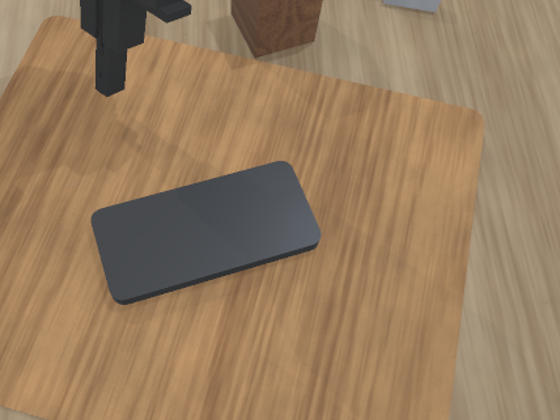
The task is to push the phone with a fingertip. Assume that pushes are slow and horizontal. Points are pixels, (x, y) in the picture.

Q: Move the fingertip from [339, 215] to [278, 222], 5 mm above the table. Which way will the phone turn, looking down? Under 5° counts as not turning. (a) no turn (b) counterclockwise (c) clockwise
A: a

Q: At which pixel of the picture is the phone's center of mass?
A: [206, 229]

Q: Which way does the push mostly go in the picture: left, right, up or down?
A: left
